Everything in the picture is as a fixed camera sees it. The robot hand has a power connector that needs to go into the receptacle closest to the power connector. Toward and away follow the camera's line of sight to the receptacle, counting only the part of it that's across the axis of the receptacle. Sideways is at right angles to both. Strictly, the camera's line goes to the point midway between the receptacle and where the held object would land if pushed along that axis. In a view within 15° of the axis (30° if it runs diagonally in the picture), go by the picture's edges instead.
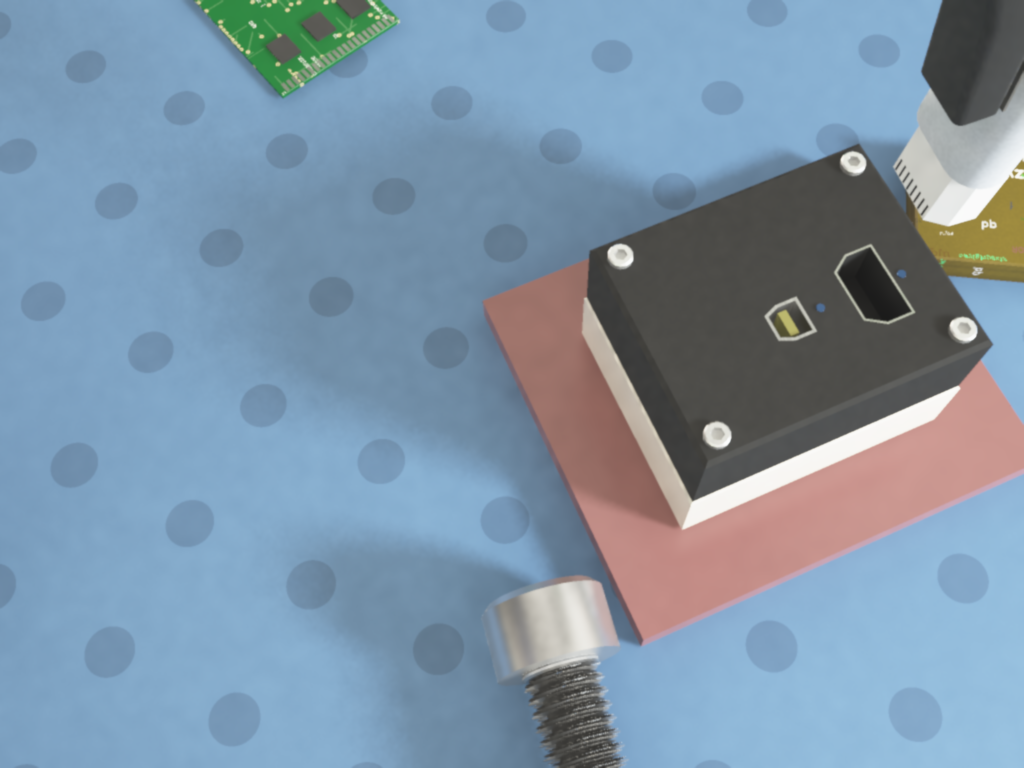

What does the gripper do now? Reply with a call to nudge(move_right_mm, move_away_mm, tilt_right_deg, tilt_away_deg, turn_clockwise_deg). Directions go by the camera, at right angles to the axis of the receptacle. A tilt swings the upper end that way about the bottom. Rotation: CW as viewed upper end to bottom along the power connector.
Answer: nudge(-0.8, -1.1, -4, -3, -4)

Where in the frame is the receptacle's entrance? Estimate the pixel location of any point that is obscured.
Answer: (870, 287)

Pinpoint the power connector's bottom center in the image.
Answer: (930, 187)

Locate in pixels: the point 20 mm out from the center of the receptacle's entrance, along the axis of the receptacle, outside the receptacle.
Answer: (894, 244)

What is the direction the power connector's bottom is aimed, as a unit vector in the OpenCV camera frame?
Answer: [-0.06, 0.41, 0.91]

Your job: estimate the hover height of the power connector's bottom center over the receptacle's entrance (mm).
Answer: 41.9

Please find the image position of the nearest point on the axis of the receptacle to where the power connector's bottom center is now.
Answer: (924, 189)

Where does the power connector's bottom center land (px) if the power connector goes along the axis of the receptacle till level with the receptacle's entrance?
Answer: (875, 284)

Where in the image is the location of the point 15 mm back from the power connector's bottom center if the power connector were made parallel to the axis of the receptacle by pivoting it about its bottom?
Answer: (954, 143)
